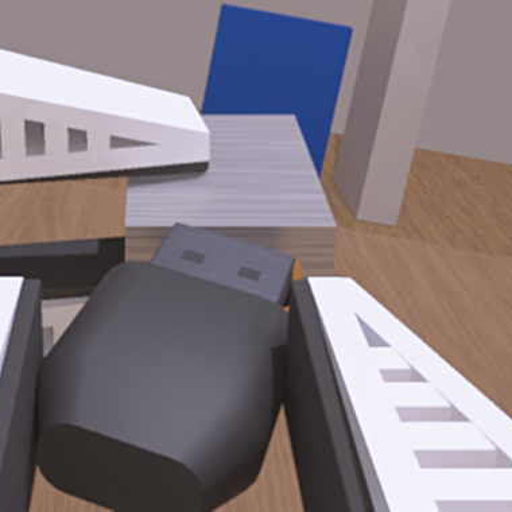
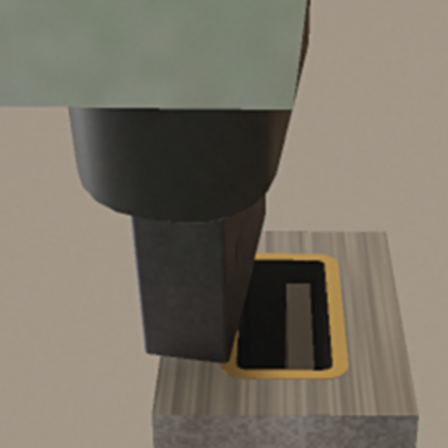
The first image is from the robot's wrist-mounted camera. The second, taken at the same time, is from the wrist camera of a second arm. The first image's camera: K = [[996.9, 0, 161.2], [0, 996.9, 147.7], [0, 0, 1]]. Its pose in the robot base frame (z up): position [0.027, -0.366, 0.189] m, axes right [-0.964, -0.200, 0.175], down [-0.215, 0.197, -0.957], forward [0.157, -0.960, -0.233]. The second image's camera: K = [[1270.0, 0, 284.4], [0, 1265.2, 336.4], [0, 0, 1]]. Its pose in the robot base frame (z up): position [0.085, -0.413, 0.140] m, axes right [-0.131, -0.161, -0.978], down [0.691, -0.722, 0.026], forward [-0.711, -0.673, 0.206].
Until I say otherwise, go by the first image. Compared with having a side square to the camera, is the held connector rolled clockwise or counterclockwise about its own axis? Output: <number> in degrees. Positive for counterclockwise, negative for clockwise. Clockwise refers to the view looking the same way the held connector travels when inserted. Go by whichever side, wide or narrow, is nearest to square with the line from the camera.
13
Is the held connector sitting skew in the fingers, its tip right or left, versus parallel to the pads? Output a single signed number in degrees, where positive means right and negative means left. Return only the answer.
18
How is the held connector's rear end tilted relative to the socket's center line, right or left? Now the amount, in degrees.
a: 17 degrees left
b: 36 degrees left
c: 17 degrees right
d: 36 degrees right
a
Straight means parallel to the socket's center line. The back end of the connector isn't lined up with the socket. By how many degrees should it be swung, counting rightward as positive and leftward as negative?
+17°
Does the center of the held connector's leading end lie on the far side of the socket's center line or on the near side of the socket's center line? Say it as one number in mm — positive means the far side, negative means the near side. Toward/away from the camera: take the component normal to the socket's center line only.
-4.1
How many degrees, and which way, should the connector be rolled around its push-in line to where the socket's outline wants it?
9° counterclockwise.
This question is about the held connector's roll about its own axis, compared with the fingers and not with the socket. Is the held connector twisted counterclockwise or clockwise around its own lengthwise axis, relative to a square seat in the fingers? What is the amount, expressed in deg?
9 degrees clockwise
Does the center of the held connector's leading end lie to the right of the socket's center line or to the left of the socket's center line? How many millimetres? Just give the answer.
0.6 mm right
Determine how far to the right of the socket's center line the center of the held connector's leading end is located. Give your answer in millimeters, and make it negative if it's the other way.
0.6
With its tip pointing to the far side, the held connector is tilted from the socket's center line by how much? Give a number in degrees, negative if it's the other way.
3
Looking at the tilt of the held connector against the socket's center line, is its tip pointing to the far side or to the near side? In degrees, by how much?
3 degrees to the far side
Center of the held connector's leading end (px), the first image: (231, 257)
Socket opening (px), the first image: (229, 285)
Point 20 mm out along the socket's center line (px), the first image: (246, 410)
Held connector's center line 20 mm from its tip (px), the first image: (171, 373)
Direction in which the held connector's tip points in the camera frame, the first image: [0.30, -0.35, 0.89]
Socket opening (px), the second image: (283, 311)
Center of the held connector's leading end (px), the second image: (208, 280)
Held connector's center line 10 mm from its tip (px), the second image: (202, 138)
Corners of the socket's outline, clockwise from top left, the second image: (240, 259), (324, 260), (333, 371), (235, 370)
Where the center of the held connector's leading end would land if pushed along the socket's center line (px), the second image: (209, 311)
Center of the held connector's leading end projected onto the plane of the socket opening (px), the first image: (229, 248)
